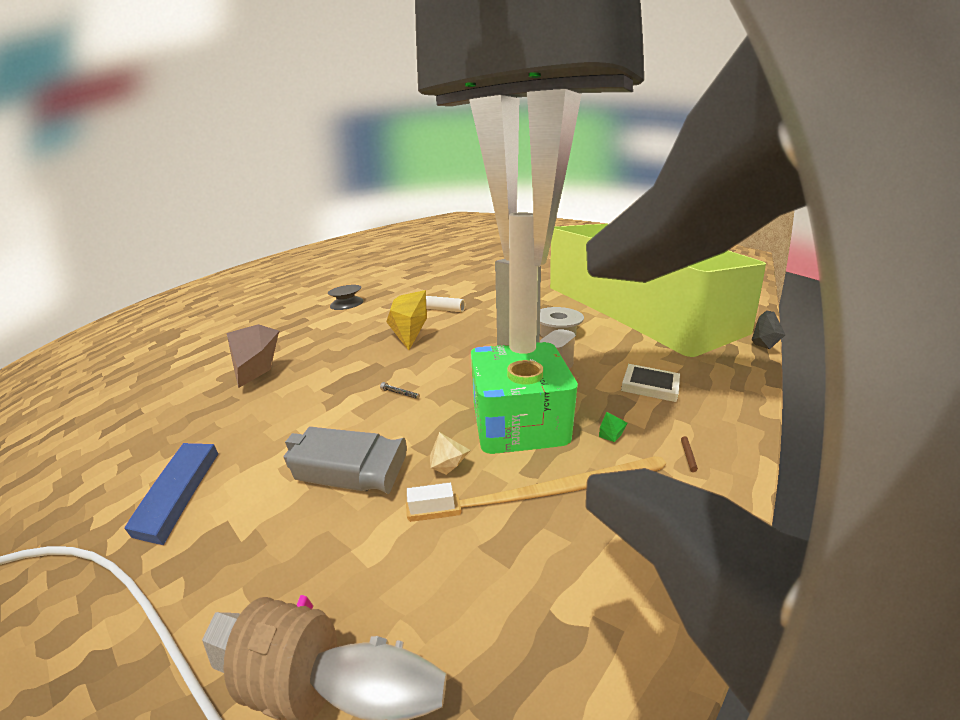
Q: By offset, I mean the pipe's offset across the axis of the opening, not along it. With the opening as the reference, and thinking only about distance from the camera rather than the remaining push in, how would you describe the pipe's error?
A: Further from the camera than the target

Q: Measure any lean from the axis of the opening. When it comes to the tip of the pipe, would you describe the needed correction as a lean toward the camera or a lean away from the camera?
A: Toward

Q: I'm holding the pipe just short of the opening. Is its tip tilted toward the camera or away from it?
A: Away from the camera.

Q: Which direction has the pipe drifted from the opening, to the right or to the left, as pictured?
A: It has drifted to the left.
